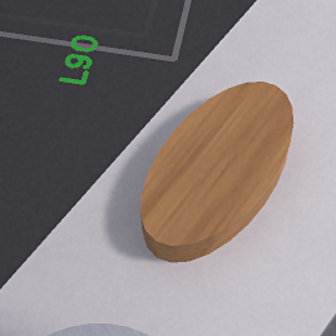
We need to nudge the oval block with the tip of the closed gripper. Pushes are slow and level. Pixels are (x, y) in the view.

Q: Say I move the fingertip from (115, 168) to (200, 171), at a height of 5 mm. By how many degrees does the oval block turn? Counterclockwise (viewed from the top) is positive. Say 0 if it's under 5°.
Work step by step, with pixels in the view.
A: In the view, it goes mostly right.
The center of mass is at (219, 168). Projected to the push's height, it's at (218, 172).
The push's line passes through the center of mass.
Pushing right, through the center of mass, slides it with almost no turn.
Answer: 0
